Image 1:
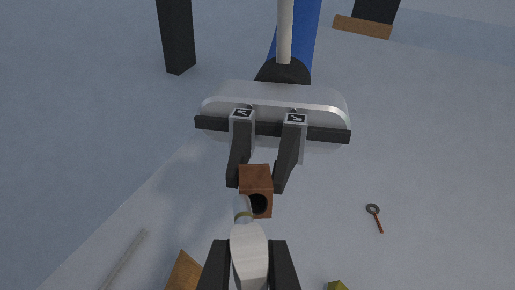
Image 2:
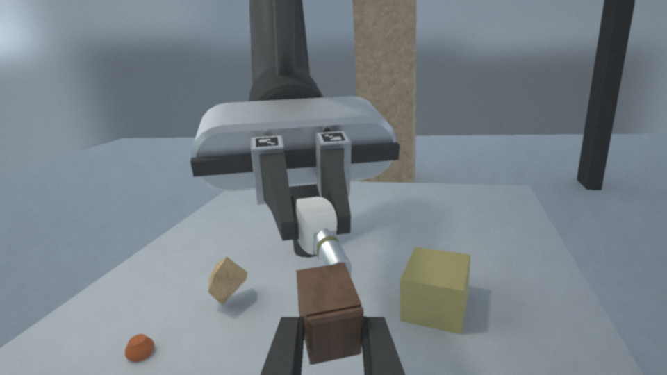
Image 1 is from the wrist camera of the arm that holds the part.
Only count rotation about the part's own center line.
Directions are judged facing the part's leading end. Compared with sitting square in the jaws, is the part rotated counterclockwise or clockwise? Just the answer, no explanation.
Clockwise

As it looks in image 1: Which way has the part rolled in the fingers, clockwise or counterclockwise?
Counterclockwise

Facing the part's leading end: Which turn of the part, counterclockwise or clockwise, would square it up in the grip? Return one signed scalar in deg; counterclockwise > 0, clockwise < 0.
4

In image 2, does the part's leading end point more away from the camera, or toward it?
Toward
